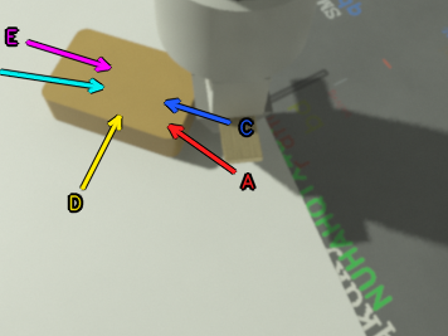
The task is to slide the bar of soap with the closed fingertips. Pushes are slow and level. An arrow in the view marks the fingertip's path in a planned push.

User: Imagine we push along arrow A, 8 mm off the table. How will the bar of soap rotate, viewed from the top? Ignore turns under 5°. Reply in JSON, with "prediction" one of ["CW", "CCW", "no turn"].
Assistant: {"prediction": "no turn"}

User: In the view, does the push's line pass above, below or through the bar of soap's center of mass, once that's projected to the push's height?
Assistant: Through it

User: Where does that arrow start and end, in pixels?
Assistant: From (233, 171) to (170, 126)
